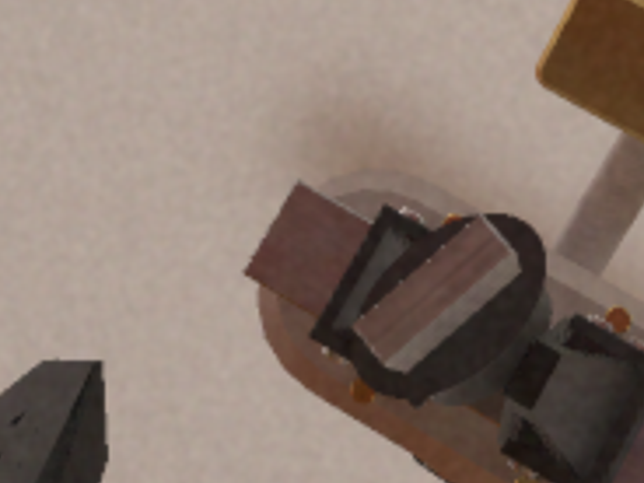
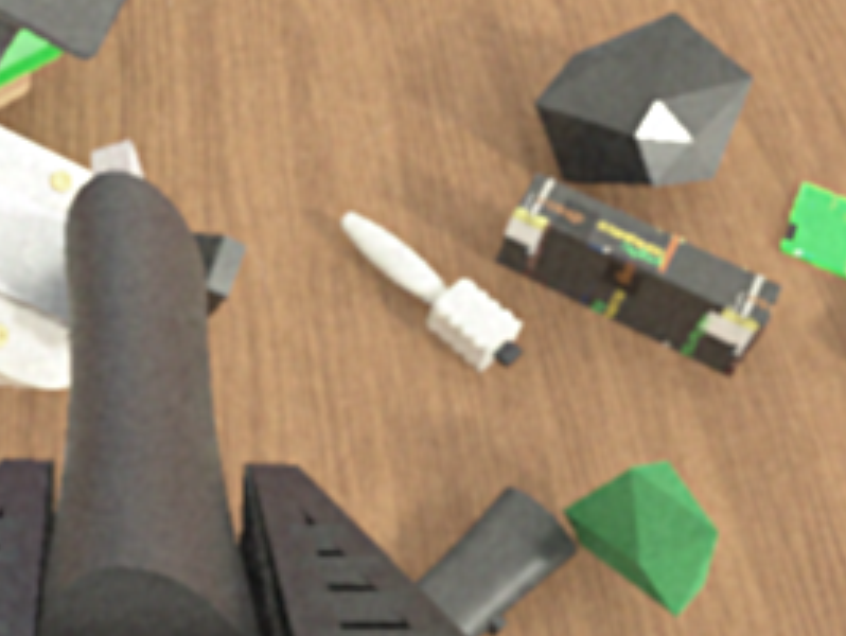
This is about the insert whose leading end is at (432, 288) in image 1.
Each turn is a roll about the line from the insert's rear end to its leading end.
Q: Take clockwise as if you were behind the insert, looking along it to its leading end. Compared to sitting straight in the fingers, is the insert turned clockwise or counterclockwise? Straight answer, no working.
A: Counterclockwise

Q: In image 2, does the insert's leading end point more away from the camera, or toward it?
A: Away
